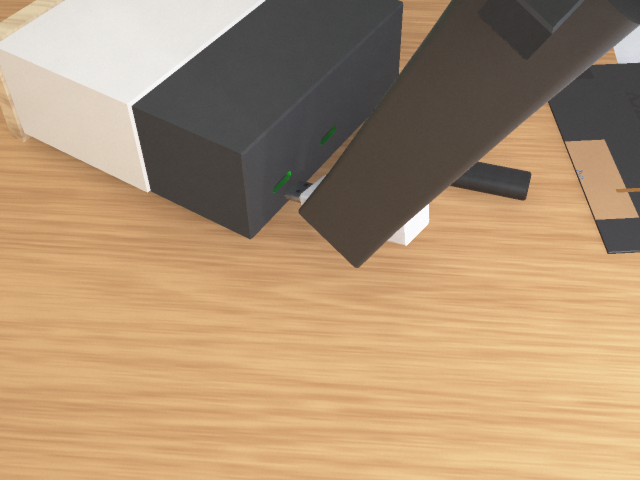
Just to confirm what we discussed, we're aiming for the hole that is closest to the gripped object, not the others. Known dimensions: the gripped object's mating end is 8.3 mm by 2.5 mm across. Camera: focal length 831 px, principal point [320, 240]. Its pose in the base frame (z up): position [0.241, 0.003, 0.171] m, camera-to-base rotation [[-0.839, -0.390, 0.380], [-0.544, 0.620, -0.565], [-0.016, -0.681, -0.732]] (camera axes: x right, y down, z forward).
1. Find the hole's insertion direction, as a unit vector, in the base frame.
[1.00, 0.00, 0.00]
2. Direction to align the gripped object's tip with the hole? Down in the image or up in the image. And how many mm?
up, 0.6 mm
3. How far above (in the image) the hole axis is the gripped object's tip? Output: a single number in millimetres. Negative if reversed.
-0.6
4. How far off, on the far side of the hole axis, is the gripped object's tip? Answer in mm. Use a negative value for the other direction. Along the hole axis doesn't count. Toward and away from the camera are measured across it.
+0.7
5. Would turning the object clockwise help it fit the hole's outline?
No.
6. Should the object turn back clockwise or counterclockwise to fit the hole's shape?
counterclockwise
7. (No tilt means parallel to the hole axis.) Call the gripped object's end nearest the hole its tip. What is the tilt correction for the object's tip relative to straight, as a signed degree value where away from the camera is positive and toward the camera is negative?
-9°
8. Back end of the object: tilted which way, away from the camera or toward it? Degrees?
Toward the camera, 9°
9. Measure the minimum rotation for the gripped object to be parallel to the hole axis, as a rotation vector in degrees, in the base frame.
[0, -11, 0]
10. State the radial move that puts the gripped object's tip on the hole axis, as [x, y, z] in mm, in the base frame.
[0.0, 0.0, 0.9]
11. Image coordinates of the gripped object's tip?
[292, 189]
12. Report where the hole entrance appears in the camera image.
[282, 182]
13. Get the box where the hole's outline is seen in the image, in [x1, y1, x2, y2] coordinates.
[273, 171, 290, 193]
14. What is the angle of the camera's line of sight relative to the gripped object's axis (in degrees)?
56 deg
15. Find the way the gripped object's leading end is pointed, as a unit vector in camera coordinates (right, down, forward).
[-0.82, -0.25, 0.52]
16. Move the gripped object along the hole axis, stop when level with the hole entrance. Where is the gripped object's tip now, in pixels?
[282, 184]
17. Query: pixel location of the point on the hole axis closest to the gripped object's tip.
[292, 186]
